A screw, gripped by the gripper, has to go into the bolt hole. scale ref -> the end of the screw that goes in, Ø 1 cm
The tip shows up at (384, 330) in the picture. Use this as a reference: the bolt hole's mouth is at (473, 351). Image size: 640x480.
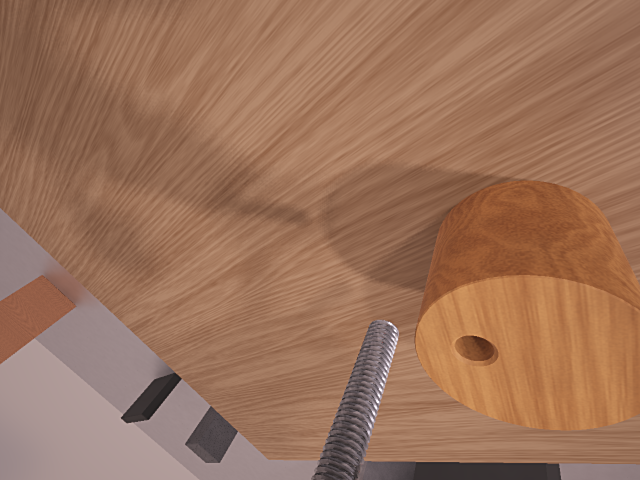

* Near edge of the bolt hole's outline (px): (477, 339)
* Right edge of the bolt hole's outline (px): (493, 356)
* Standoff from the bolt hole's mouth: 1.1 mm
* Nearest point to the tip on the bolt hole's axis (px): (473, 354)
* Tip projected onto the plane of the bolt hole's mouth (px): (385, 327)
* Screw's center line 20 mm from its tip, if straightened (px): (367, 383)
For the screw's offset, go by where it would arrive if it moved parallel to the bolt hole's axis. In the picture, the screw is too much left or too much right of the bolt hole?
Too much left
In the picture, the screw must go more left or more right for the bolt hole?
More right
